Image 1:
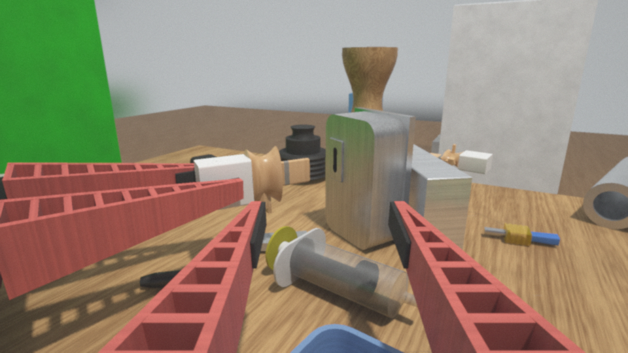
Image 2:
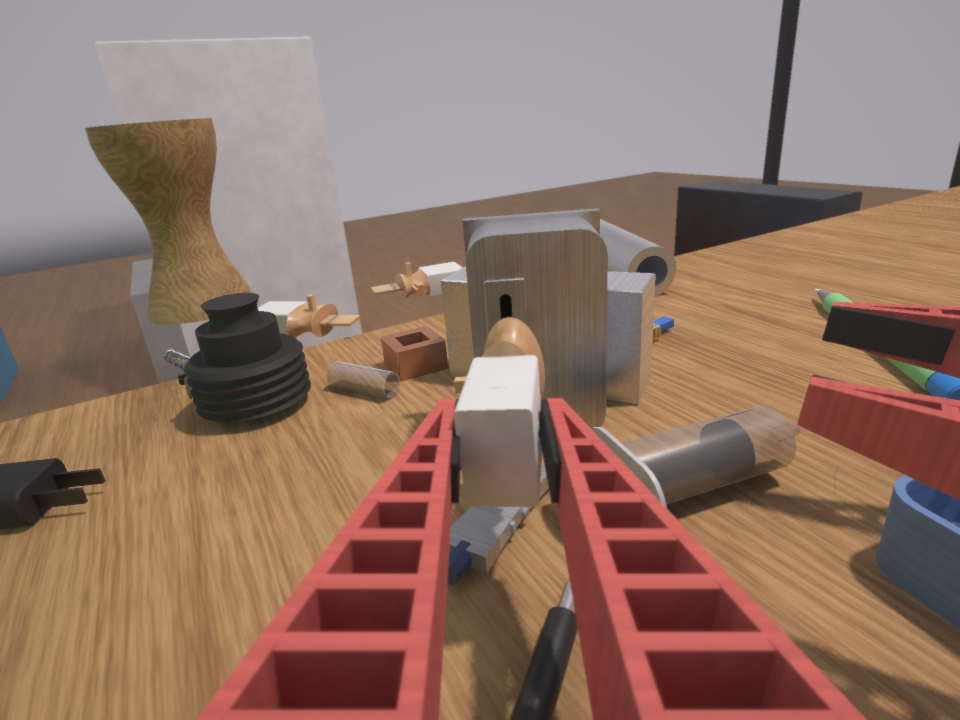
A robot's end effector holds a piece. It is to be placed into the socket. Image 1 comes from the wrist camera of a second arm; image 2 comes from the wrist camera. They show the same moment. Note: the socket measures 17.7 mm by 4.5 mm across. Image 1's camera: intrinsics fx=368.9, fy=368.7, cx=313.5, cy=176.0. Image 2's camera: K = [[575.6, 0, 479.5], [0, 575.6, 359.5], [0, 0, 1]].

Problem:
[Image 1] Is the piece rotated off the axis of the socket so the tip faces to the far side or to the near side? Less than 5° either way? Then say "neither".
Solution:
Near side
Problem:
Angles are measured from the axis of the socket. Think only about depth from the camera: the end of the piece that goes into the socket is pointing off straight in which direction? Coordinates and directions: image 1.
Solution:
Toward the camera
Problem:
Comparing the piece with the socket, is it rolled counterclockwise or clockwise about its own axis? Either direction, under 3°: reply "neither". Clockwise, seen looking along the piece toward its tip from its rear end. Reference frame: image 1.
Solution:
neither
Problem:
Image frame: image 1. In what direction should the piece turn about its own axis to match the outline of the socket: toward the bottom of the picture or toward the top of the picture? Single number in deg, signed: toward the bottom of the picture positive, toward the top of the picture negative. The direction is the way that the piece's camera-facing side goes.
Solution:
+1
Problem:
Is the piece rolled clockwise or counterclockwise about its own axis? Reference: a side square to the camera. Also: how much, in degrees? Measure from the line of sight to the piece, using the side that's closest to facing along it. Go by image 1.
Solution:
17° clockwise
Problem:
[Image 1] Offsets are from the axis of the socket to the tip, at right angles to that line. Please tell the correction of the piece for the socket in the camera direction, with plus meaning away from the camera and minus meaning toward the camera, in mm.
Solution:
+2.7 mm
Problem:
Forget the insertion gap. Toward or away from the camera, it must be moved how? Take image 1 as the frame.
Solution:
Away from the camera
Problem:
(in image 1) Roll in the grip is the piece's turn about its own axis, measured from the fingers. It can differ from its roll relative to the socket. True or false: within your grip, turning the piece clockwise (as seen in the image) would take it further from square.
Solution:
False
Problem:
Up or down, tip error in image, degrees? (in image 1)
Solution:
Down 2°
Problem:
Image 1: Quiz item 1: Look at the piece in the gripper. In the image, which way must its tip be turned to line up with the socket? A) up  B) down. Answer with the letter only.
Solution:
A
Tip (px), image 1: (308, 169)
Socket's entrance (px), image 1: (335, 160)
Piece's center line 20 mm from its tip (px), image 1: (279, 174)
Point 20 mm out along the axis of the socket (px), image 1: (309, 164)
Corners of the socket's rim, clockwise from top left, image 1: (333, 146), (337, 148), (336, 173), (333, 171)
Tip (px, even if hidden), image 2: (518, 344)
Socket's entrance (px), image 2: (506, 316)
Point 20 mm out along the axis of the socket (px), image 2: (507, 335)
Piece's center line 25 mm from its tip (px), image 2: (512, 377)
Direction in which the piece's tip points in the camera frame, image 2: [0.13, -0.41, 0.90]
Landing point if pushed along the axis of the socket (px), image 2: (516, 321)
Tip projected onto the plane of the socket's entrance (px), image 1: (338, 164)
